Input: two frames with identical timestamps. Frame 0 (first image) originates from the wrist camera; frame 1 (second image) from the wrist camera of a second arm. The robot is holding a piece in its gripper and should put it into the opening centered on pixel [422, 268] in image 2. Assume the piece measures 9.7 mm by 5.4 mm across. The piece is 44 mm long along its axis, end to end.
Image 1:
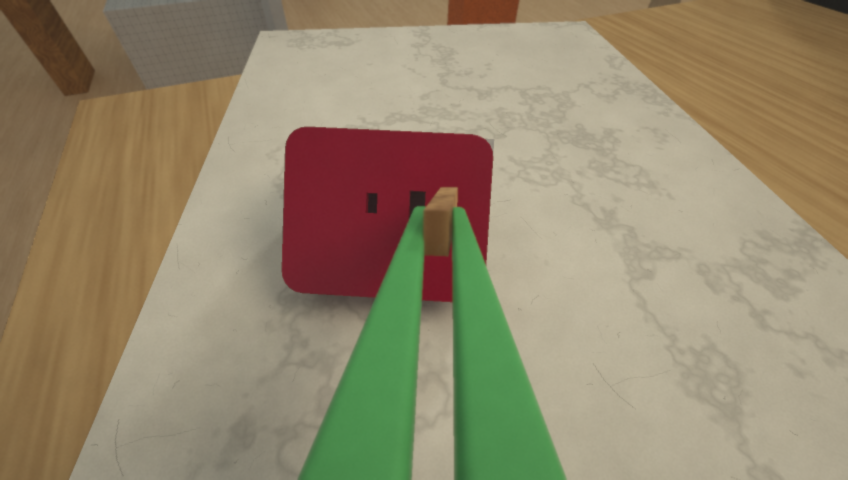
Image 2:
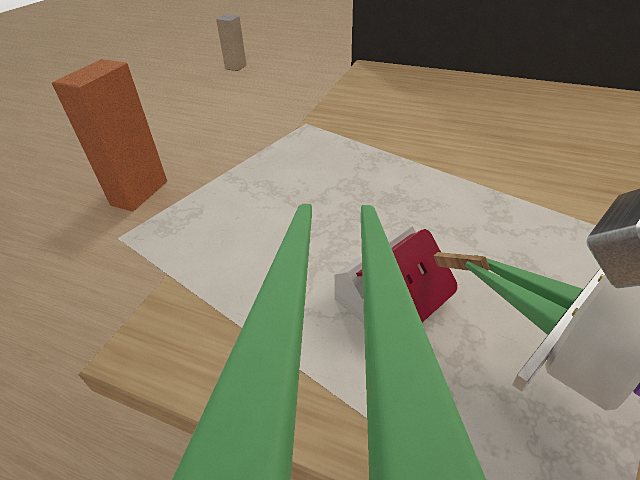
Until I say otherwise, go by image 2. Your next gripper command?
Tilt the piece's back end 12° toward the top of the picture, pivoting on its tip. Shift the piece 5.3 mm toward the bottom of the picture and 9.3 mm nearer to the camera. Then guide it straight in.
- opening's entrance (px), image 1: (416, 205)
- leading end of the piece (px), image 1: (448, 202)
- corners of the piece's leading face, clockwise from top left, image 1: (440, 187), (457, 187), (456, 217), (440, 217)
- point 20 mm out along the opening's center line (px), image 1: (413, 203)
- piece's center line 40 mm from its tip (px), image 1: (437, 229)
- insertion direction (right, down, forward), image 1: [0.03, -0.07, 1.00]
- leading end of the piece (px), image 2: (437, 259)
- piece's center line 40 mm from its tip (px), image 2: (480, 264)
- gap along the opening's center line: 8.5 mm
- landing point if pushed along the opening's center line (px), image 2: (430, 260)
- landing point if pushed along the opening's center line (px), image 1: (448, 203)

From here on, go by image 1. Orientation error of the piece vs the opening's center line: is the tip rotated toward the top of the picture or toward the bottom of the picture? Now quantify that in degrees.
up, 10°

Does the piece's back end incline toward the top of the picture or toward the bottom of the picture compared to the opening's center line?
down

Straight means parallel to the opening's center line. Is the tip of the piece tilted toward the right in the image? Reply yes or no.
yes

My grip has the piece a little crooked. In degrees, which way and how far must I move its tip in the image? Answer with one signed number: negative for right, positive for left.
5°
